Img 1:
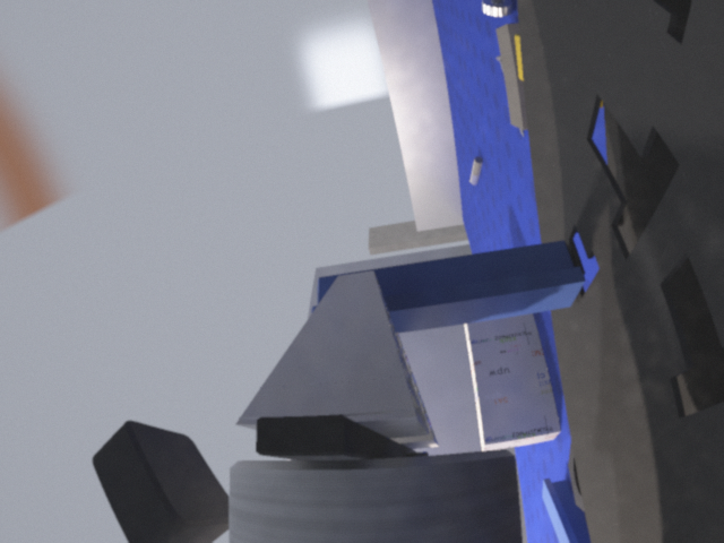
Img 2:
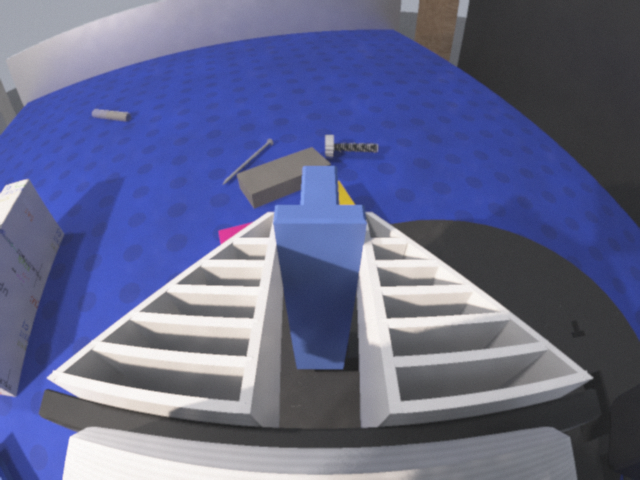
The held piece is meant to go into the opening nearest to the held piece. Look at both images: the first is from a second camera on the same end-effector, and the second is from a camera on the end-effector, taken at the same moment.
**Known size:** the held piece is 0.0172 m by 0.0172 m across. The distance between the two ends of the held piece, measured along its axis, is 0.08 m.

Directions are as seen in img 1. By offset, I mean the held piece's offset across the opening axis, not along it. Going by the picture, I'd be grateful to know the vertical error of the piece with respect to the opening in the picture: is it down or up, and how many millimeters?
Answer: Down, 3.2 mm

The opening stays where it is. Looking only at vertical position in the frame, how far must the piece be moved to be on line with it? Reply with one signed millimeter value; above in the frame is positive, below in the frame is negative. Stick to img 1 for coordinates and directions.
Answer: +3.2 mm

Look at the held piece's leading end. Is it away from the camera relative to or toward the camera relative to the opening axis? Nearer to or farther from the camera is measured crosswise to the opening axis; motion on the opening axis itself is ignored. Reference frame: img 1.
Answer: Away

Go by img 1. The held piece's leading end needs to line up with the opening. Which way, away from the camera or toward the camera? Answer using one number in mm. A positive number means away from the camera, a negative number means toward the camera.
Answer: -6.2

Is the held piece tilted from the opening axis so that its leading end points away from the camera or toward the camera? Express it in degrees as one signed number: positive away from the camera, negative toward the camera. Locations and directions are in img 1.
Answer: 0

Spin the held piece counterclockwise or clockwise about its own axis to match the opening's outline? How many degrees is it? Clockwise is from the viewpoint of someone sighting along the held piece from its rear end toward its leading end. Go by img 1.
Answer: 0 degrees
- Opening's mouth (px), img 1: (580, 257)
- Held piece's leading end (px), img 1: (571, 269)
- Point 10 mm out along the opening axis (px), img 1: (550, 262)
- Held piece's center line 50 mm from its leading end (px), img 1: (414, 294)
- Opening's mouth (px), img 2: (337, 350)
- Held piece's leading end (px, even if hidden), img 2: (319, 348)
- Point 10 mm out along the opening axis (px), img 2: (339, 339)
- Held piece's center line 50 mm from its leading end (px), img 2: (319, 276)
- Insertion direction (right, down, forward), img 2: [0.00, 0.66, 0.76]
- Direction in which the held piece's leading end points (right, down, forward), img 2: [0.00, 0.66, 0.76]
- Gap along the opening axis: 1.4 mm
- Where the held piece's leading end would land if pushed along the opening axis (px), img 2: (319, 350)
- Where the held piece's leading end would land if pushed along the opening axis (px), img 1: (575, 269)
